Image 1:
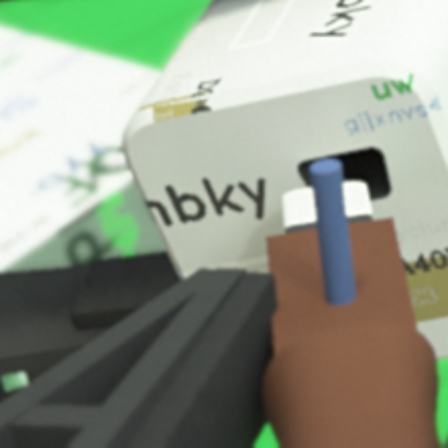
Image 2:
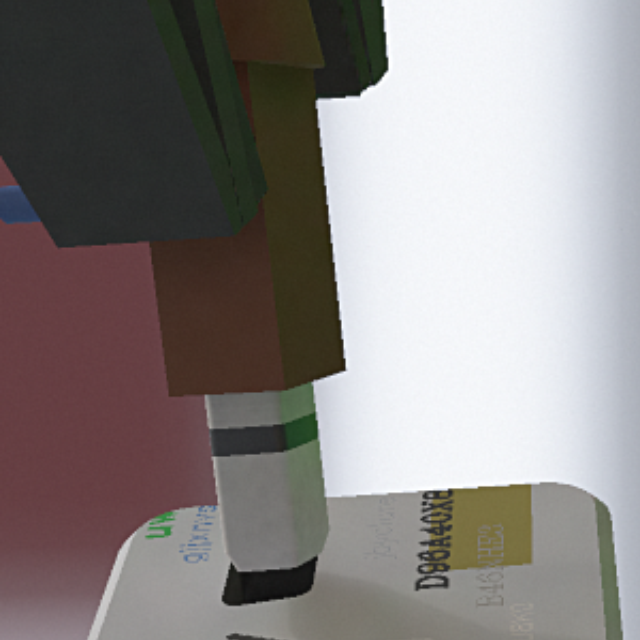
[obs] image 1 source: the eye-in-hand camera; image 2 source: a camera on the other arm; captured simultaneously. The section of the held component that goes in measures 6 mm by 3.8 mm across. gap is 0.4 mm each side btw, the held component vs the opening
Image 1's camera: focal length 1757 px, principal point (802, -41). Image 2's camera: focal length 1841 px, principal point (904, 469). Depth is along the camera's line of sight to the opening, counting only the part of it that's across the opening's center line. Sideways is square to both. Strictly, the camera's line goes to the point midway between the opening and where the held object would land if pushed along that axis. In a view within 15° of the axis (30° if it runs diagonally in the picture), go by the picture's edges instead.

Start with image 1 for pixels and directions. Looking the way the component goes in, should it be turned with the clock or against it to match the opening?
Against it
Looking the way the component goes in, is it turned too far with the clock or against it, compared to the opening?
With it
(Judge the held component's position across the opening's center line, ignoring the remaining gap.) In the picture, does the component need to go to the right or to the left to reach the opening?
It needs to go to the right.
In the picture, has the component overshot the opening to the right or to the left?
It has overshot to the left.
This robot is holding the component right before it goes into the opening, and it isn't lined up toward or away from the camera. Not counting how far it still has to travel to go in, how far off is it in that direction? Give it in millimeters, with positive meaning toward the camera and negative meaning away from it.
-1.7 mm
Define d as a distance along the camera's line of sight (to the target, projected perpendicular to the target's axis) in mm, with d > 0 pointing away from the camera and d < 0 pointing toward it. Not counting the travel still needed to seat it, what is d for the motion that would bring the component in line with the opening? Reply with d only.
-1.7
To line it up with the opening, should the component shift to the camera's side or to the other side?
the camera's side
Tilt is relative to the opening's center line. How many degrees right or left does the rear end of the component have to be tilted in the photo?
14° left.
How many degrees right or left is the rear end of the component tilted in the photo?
14° right.
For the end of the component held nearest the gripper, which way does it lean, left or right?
right
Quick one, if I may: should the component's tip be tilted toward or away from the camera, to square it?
Toward
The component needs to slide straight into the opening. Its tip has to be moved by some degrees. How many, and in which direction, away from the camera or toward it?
14 degrees, toward the camera.
